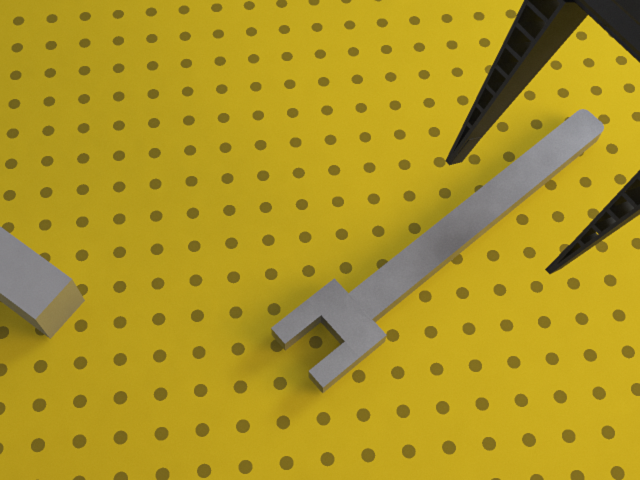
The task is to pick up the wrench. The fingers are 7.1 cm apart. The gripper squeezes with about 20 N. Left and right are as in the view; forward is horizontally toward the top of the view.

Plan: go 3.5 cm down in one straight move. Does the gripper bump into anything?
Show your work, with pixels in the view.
Path of the gripper's tip: [501, 213] to [488, 243]
Height above the table: 7.0 cm to 3.5 cm
Nothing is in the way.
Answer: No
